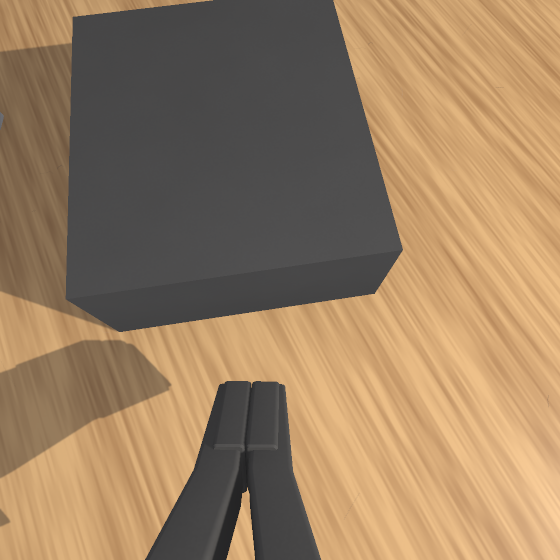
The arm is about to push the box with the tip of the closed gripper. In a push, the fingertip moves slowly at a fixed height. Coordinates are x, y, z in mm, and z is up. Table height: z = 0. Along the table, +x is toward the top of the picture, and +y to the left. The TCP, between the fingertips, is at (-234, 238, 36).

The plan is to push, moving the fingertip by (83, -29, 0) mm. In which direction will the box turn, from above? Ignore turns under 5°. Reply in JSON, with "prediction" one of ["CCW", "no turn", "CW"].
{"prediction": "CCW"}

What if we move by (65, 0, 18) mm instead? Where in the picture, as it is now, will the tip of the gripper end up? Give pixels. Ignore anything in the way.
(253, 192)

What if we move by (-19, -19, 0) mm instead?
(315, 471)
